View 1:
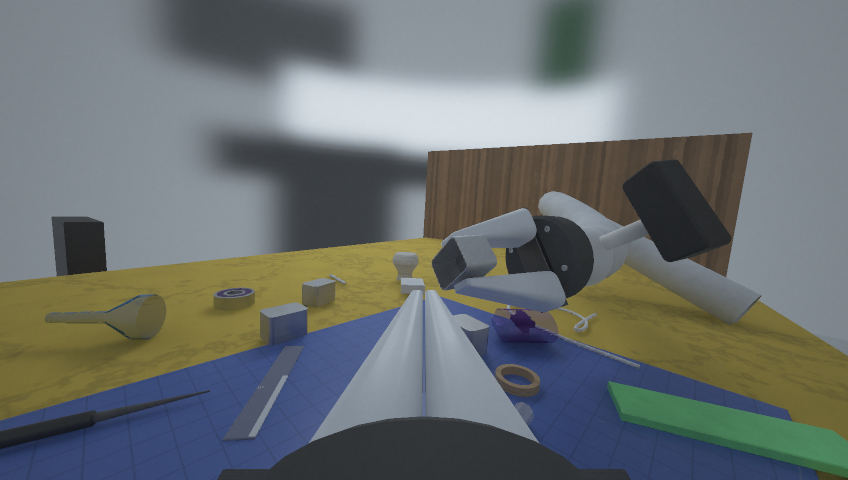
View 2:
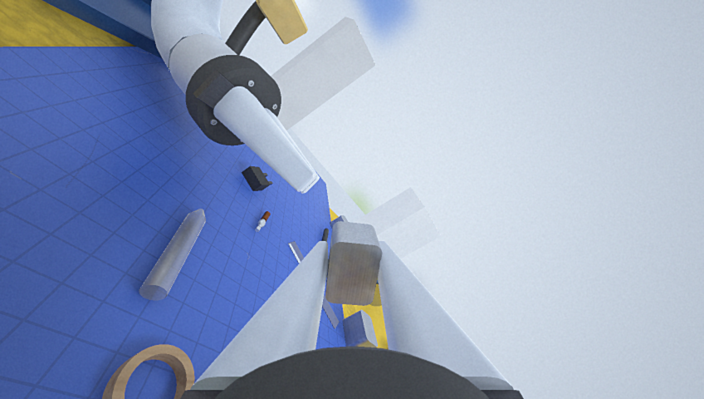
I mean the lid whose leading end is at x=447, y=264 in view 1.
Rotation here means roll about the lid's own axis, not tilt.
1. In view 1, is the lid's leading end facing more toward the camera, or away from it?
Toward
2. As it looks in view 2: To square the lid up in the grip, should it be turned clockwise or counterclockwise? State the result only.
Counterclockwise
